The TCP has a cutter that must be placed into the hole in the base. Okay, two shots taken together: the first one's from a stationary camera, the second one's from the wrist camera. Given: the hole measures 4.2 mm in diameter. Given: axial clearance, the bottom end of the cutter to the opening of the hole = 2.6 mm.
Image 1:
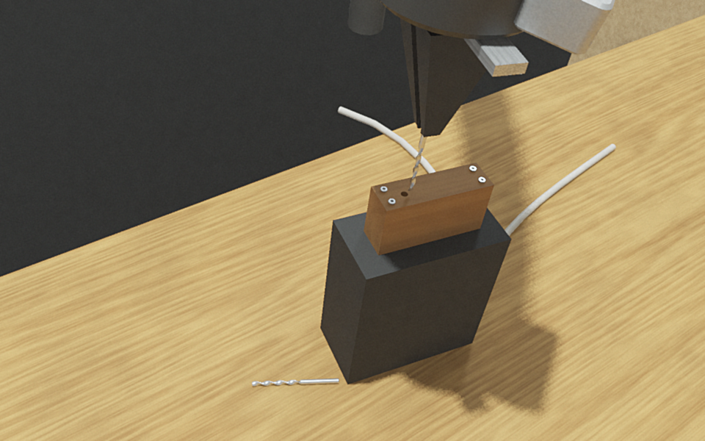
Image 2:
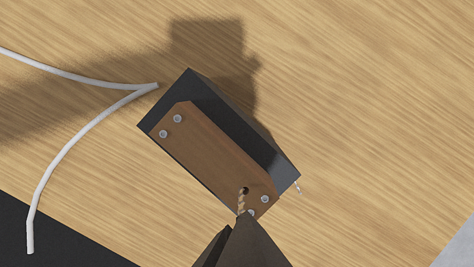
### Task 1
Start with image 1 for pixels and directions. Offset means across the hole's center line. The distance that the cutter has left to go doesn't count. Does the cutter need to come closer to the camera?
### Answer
Yes.

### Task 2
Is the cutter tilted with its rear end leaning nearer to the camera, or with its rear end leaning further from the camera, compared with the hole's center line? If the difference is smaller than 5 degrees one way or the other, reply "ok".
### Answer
ok

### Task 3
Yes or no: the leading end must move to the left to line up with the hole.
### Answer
Yes

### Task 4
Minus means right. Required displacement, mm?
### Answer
2.8 mm

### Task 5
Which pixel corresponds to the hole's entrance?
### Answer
(404, 194)

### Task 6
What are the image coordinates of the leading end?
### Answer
(410, 190)

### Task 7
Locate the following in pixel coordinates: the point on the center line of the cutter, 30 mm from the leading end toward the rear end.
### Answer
(420, 148)

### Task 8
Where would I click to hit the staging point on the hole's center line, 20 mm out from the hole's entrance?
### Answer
(410, 166)

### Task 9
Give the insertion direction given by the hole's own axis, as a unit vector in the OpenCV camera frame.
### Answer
[-0.10, 0.71, 0.70]

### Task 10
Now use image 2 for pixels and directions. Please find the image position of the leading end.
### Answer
(241, 188)

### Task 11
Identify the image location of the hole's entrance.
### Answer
(245, 190)

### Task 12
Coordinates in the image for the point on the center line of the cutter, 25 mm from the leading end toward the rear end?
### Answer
(241, 209)

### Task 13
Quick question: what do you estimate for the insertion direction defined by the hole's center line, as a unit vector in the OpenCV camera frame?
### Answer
[0.00, -0.15, 0.99]

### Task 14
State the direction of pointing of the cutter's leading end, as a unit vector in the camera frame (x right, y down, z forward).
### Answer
[0.01, -0.13, 0.99]

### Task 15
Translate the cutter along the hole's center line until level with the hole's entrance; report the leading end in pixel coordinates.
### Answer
(241, 186)

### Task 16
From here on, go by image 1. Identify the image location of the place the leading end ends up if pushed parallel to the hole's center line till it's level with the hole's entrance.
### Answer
(409, 193)

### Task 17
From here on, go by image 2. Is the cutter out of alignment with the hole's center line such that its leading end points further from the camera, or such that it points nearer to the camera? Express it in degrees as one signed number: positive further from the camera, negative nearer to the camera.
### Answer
1

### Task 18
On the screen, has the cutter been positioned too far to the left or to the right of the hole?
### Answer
It has been positioned too far to the left.
